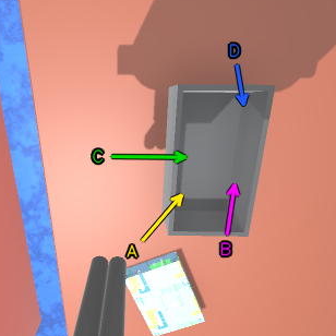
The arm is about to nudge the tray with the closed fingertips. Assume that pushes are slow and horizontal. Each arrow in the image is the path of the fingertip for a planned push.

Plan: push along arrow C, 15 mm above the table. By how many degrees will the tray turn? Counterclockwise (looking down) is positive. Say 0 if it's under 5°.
0
